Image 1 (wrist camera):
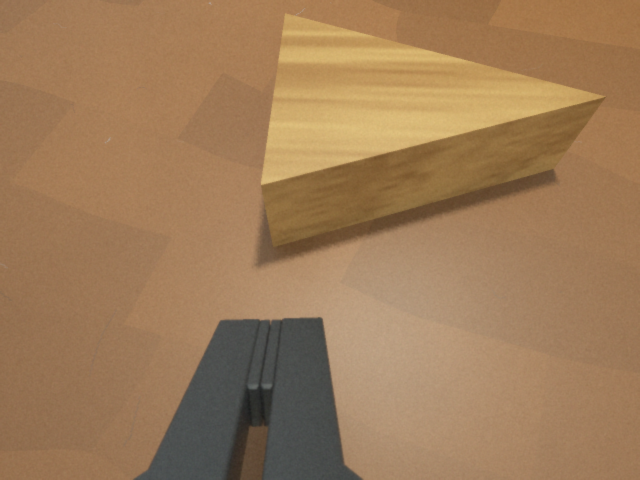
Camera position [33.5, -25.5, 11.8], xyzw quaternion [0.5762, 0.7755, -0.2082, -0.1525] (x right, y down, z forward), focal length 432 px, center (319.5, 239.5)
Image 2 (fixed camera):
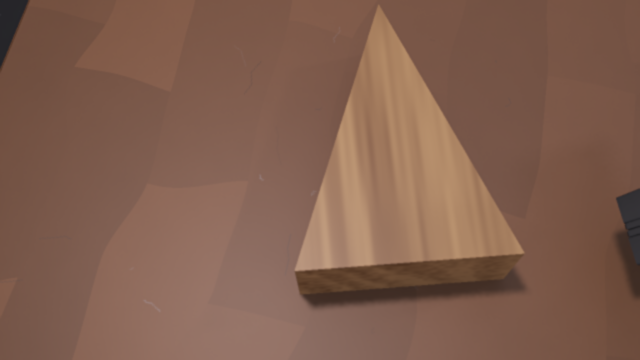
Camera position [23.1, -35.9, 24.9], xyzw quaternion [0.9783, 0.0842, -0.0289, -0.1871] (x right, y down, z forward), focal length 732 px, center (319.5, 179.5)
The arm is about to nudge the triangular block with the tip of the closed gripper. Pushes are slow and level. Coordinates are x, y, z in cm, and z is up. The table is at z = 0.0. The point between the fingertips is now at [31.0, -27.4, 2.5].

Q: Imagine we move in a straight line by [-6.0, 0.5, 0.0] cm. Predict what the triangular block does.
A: It slides, and turns clockwise by about 15° (seen from above).

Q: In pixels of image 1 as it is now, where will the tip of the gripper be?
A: [360, 142]

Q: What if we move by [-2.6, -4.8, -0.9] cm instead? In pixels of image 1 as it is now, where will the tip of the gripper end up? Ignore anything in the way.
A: [146, 211]

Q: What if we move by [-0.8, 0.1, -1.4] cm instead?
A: [290, 325]

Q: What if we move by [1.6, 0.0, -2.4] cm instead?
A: [259, 426]

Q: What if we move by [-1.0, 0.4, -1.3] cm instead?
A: [305, 321]

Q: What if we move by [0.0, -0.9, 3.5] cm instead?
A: [192, 249]
